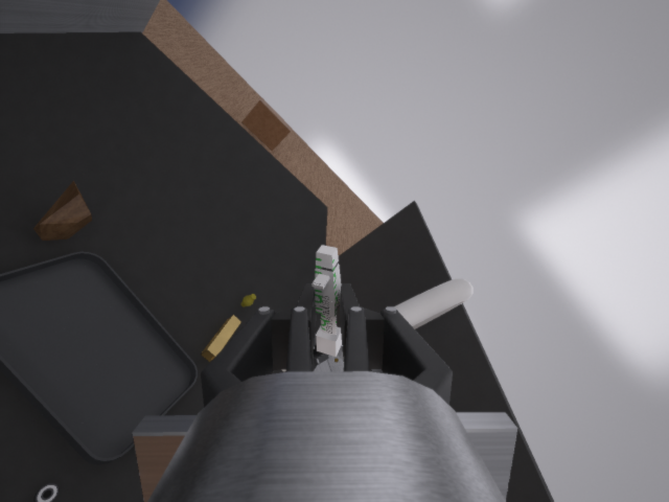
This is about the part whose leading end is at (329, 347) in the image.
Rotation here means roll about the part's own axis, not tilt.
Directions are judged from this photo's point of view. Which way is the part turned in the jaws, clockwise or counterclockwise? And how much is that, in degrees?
Clockwise, 22°
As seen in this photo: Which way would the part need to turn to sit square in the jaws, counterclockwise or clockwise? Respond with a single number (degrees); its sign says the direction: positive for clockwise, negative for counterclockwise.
-22
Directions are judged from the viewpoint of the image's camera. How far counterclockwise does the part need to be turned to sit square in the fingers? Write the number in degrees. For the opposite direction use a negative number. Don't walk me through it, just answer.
22
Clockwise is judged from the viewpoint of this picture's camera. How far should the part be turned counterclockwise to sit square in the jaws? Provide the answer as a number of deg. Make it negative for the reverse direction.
22
